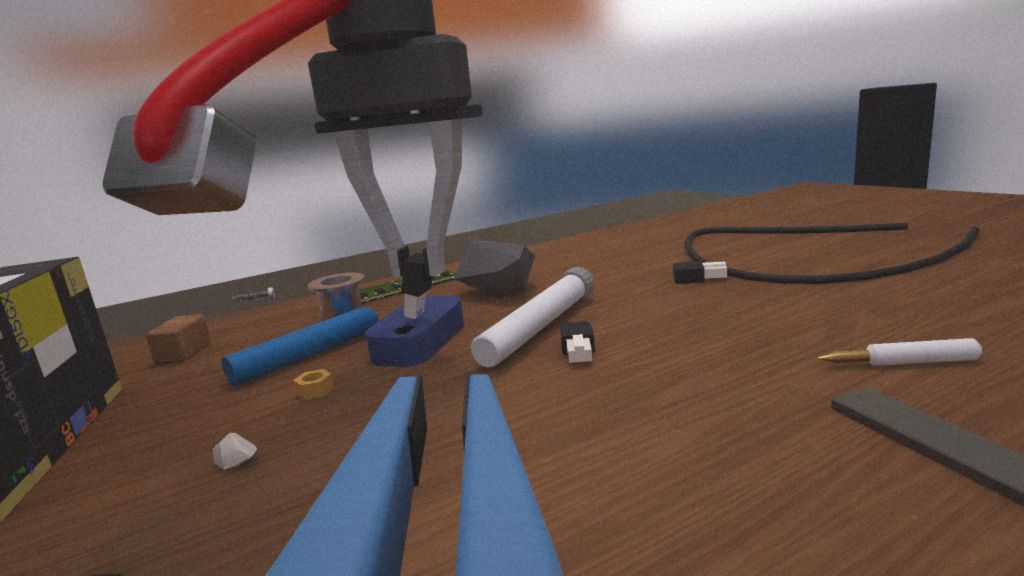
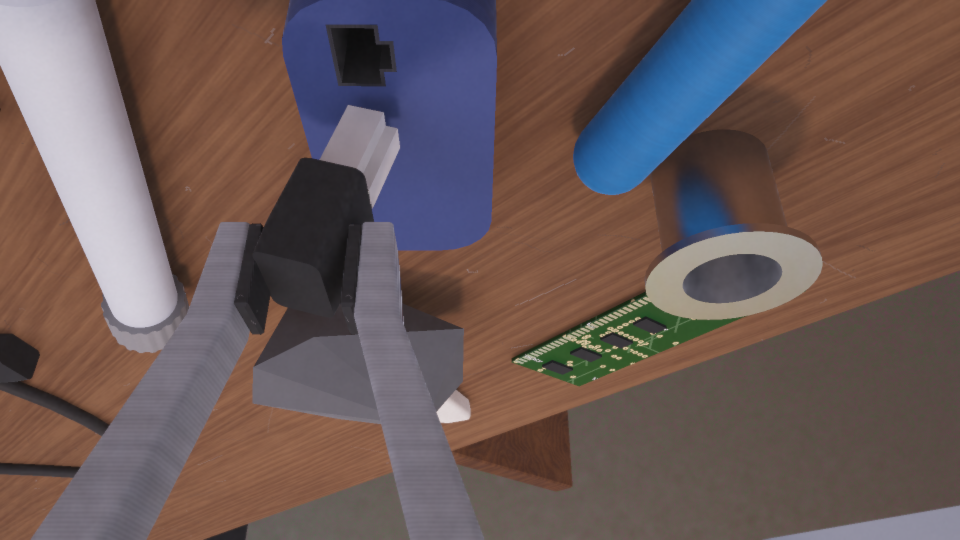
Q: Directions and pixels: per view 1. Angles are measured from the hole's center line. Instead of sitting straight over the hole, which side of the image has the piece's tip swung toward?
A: Left
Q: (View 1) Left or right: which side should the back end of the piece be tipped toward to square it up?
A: Left
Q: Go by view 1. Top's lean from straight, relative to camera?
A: 9° toward the camera.
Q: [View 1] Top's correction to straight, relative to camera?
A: 9° away from the camera.
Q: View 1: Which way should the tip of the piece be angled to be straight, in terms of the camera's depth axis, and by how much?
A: Toward the camera, 9°
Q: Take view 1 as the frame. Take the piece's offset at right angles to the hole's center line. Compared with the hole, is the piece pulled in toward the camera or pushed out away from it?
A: Pushed out
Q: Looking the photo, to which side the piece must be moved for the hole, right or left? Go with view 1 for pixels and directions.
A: Left
